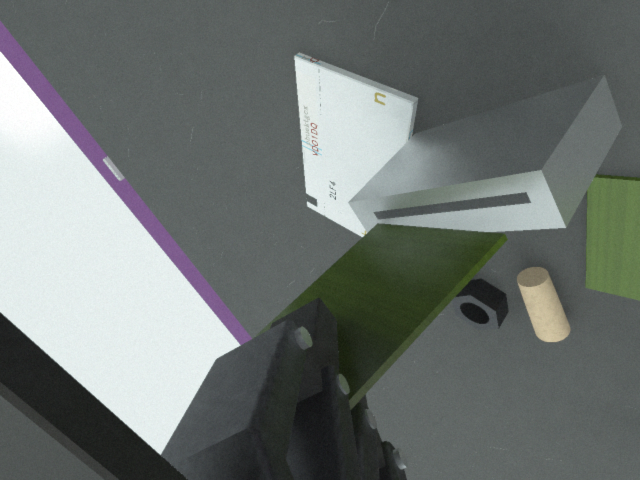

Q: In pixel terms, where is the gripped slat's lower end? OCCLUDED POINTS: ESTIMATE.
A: (431, 229)

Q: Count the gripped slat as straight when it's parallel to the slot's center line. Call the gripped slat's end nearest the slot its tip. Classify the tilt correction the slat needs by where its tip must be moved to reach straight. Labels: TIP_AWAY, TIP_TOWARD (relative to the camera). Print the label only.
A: TIP_AWAY

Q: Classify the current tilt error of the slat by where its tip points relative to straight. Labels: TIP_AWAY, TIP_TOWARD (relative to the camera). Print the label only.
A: TIP_TOWARD

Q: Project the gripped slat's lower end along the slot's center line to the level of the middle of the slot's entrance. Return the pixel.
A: (441, 216)

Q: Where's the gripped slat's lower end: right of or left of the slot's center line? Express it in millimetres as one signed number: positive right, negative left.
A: 2

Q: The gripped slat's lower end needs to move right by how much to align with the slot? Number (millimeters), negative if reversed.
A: -2

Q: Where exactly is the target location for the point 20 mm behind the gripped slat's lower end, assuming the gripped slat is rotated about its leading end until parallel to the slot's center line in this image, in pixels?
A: (399, 270)

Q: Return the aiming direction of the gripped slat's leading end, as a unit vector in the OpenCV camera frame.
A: [0.71, -0.63, 0.30]

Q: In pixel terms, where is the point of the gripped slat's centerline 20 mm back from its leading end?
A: (390, 269)

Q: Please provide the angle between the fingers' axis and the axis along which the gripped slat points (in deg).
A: 58

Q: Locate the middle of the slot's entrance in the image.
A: (438, 208)

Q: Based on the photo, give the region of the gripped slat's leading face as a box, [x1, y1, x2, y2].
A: [378, 222, 507, 238]

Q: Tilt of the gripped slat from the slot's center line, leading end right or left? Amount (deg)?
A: 6° right

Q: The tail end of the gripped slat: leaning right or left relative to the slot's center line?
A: left

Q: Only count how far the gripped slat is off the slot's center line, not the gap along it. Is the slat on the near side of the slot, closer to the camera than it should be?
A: No

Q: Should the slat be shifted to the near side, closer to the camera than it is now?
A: Yes
